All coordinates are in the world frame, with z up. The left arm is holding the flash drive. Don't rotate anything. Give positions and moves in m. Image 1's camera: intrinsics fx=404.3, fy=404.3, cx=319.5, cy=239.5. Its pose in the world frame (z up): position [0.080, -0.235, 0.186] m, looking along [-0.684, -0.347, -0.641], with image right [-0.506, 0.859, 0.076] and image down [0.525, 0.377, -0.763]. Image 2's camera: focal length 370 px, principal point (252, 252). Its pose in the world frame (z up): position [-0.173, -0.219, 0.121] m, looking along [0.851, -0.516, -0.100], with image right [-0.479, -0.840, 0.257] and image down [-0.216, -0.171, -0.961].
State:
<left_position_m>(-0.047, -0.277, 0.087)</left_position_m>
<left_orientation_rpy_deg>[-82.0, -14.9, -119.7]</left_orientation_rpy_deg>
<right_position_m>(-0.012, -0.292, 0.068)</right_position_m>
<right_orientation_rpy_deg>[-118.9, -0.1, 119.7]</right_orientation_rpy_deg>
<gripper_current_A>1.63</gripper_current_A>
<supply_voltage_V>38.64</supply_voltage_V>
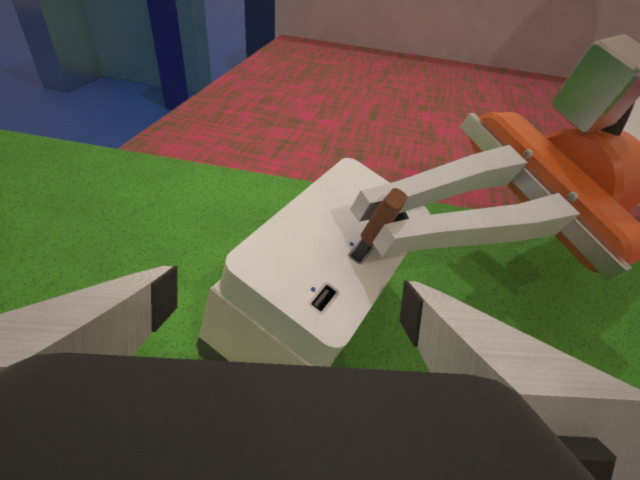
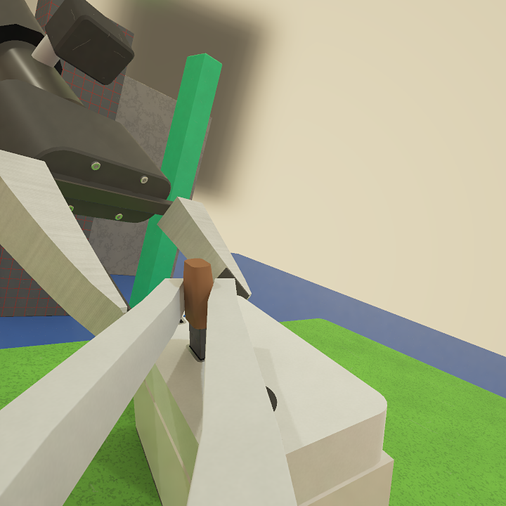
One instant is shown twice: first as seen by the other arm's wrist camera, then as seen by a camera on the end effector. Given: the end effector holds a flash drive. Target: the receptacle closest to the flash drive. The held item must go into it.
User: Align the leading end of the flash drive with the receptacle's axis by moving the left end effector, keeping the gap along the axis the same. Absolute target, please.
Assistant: (-0.047, -0.277, 0.087)
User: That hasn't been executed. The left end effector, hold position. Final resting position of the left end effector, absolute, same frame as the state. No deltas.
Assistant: (-0.047, -0.277, 0.087)
